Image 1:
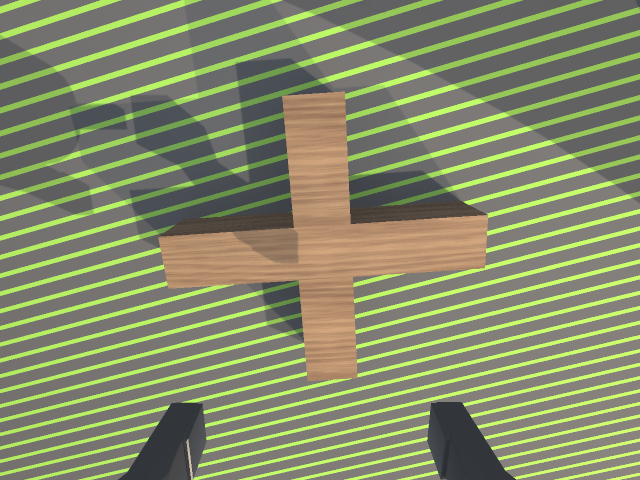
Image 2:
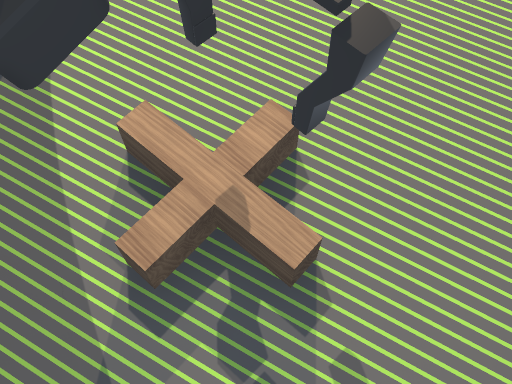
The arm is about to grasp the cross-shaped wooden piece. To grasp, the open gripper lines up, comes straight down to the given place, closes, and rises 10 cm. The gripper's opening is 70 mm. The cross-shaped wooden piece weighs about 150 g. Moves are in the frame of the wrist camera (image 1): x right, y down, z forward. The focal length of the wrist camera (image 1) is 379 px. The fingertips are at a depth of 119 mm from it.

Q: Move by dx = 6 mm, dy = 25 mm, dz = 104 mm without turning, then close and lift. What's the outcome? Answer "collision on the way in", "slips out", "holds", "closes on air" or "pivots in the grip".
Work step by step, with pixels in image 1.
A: Open fingertips: (268, 380) and (387, 380)
Their height above the table: 16 mm
Way in: clear.
Between the pads: nothing. They close 6 mm to the side of it.
Answer: closes on air
